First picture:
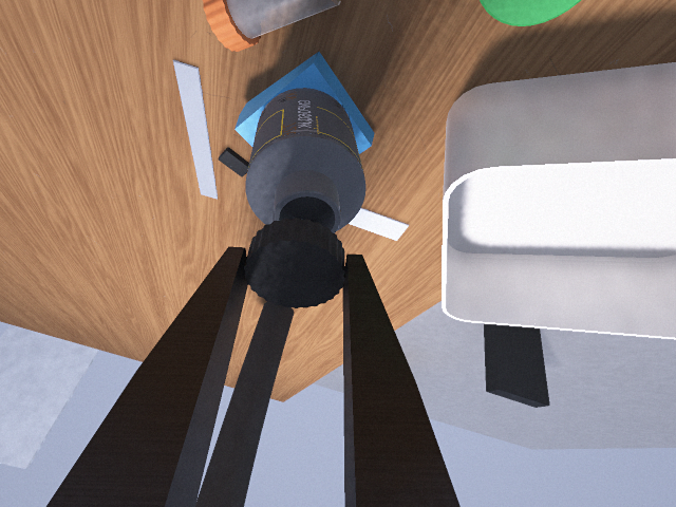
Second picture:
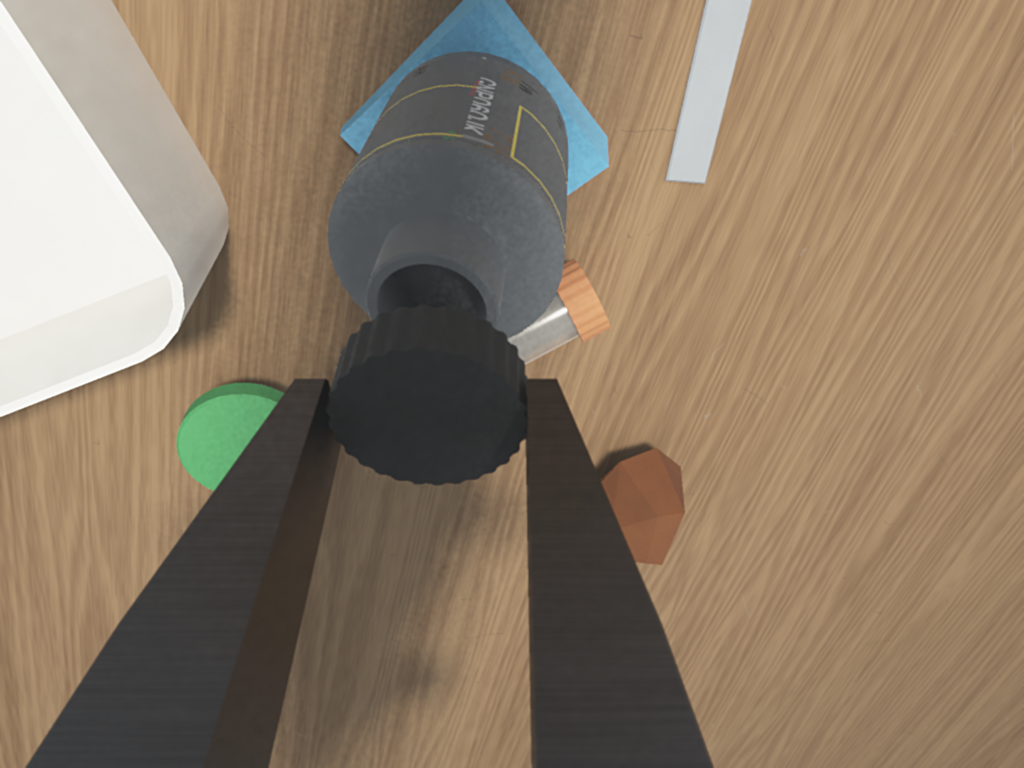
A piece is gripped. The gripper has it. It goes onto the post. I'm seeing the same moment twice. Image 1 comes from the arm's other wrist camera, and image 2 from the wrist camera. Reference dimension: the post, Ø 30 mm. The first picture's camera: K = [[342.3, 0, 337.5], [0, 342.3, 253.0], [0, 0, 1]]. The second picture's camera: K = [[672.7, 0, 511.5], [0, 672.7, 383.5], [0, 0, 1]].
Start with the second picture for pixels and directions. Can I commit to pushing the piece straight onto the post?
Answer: Not yet. Swing the piece's rear end 4° to the left, pivoting on its leading end. Move the piece 3.9 mm to the left and 1.2 mm further from the camera. Then slide it straight on.
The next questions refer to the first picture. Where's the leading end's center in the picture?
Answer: (297, 255)
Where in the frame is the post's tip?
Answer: (307, 220)
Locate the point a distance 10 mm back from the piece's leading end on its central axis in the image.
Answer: (295, 274)
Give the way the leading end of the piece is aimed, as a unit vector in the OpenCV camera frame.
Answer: [0.00, -0.69, 0.72]
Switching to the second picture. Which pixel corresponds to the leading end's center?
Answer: (433, 379)
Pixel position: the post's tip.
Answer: (431, 310)
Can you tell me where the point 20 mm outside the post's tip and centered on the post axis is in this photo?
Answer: (415, 372)
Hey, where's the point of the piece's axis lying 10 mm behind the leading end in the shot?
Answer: (429, 416)
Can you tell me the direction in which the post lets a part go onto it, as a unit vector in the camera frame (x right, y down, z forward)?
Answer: [0.08, -0.69, 0.72]
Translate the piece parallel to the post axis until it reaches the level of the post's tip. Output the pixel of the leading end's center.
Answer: (449, 311)
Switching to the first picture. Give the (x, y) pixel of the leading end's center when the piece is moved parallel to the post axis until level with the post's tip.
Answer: (298, 220)
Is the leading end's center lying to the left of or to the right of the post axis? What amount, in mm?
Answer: Left, 4.1 mm
